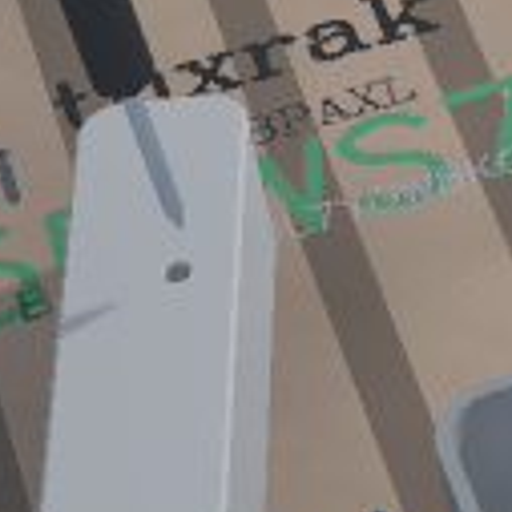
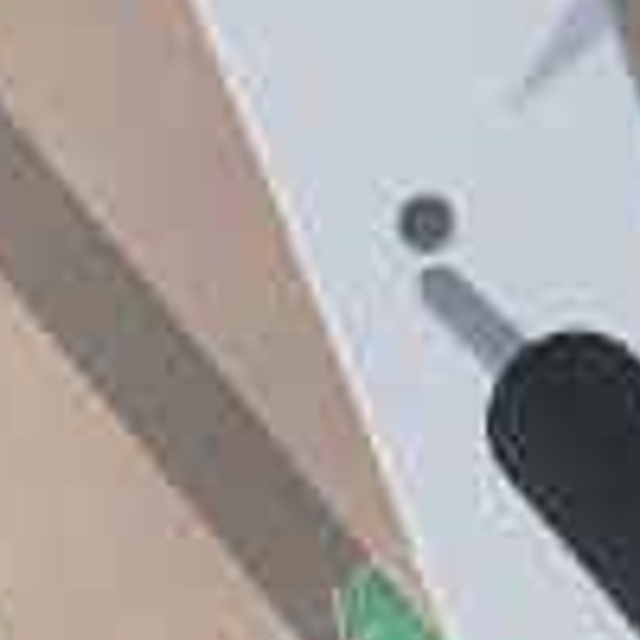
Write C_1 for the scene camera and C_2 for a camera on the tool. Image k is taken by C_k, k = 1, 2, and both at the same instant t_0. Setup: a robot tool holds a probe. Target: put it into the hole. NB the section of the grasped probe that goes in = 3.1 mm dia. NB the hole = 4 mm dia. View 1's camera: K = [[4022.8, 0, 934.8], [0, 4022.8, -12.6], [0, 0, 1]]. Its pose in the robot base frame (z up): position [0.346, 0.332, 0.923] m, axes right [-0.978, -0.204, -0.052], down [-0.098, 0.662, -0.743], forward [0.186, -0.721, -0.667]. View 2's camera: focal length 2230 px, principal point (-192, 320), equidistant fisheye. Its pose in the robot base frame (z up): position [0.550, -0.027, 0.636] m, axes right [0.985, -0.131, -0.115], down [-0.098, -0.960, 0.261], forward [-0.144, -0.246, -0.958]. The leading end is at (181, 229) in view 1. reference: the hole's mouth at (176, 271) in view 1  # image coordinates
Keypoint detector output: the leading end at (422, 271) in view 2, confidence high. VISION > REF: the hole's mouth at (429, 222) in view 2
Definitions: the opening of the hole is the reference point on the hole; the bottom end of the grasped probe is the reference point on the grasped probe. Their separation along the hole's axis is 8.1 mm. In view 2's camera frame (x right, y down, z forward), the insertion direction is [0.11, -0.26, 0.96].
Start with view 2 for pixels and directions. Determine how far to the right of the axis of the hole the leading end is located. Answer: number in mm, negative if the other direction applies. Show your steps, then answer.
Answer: Leading end at (422, 271), hole at (429, 222)
Gap along the axis ≈ 8.1 mm
Pushed straight in, it lands at (405, 244)
Its miss has a component of 22.2 px to the left
Scale that way ≈ 13.73 px/mm
Offset = 22.2 / 13.73 = 1.6 mm
Answer: -1.6
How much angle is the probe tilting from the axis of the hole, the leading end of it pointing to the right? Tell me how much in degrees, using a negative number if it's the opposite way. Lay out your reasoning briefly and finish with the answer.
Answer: Leading end at (422, 271)
30 mm back along its center line: (562, 408)
If it were straight, that would be at (503, 403)
The difference has a component of 60.2 px to the right
At about 17.48 px/mm, that's 60.2 / 17.48 = 3.4 mm
Its back end leans asin(3.4 / 30) = 7° that way, so its leading end points to the left
Answer: -7
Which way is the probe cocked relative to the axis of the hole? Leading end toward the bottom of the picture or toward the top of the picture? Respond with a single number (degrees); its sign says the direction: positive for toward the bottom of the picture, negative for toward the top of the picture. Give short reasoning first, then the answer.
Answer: Leading end at (422, 271)
30 mm back along its center line: (562, 408)
If it were straight, that would be at (503, 403)
The difference has a component of 4.5 px toward the bottom of the picture
At about 17.45 px/mm, that's 4.5 / 17.45 = 0.3 mm
Its back end leans asin(0.3 / 30) = 1° that way, so its leading end points toward the top of the picture
Answer: -1
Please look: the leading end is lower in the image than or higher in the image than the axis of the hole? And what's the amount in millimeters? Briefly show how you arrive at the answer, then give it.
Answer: Leading end at (422, 271), hole at (429, 222)
Gap along the axis ≈ 8.1 mm
Pushed straight in, it lands at (405, 244)
Its miss has a component of 22.5 px toward the bottom of the picture
Scale that way ≈ 13.74 px/mm
Offset = 22.5 / 13.74 = 1.6 mm
Answer: Lower, 1.6 mm
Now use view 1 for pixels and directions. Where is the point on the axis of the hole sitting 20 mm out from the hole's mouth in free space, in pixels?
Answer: (153, 179)
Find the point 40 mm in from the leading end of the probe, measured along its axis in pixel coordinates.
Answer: (107, 32)
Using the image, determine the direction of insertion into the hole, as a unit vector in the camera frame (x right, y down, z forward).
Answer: [0.05, 0.74, 0.67]
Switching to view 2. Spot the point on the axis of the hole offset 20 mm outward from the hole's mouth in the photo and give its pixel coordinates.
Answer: (477, 293)
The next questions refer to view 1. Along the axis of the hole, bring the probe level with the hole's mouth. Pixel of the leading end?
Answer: (190, 266)
